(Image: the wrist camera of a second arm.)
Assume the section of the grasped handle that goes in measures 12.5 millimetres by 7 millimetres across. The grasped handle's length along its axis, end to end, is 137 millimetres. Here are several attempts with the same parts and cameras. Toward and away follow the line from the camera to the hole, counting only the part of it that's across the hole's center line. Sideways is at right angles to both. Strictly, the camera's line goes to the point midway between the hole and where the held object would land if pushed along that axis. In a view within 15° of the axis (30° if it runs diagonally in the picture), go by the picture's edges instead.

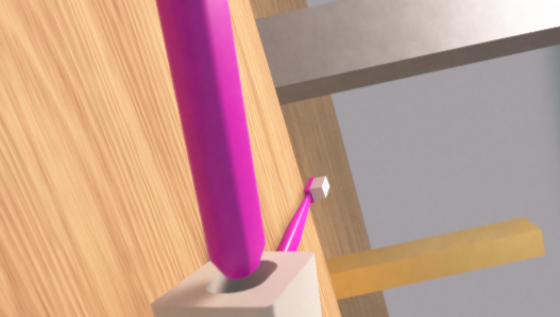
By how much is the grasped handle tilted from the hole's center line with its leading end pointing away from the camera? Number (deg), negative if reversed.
0

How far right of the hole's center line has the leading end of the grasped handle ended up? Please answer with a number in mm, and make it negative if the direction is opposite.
0

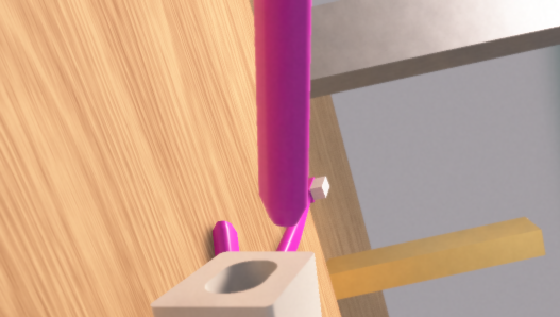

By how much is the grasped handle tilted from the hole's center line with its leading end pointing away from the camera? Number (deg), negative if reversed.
6

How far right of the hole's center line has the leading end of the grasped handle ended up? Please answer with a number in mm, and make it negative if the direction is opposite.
8

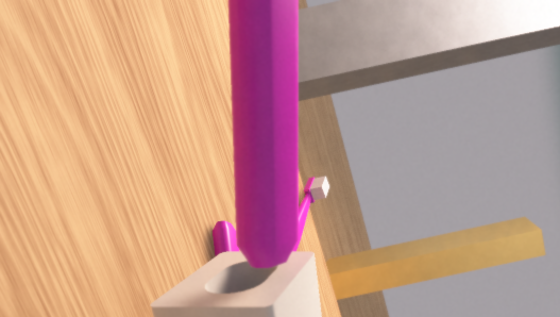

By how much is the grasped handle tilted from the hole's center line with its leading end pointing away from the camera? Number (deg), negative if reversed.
-5

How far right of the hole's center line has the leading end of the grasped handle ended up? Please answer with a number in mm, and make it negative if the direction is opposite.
5

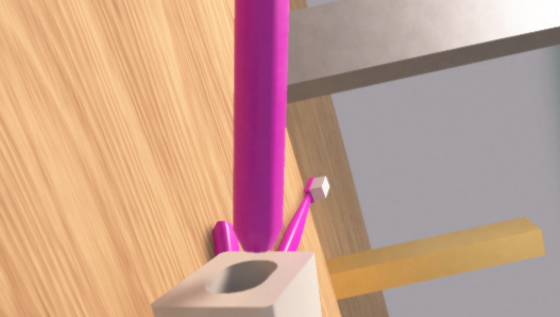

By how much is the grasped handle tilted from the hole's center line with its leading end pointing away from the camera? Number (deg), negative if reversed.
-7

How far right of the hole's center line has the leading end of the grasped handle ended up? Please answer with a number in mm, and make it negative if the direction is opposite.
3

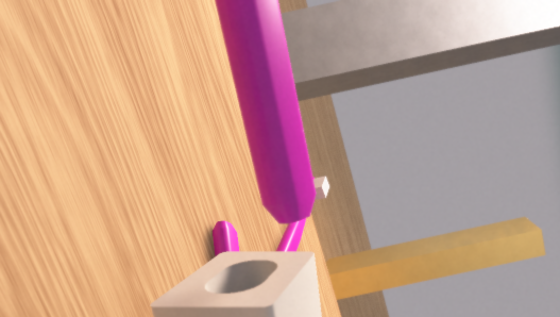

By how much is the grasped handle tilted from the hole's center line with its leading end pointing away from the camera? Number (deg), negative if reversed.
-7

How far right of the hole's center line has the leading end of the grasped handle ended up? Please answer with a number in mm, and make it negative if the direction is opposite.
10
